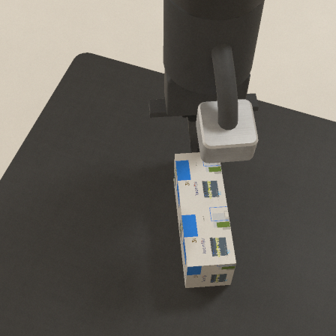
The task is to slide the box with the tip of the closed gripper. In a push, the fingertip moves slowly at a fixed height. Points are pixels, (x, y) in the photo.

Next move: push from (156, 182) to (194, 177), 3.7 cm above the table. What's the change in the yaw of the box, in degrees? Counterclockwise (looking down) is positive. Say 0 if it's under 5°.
-19
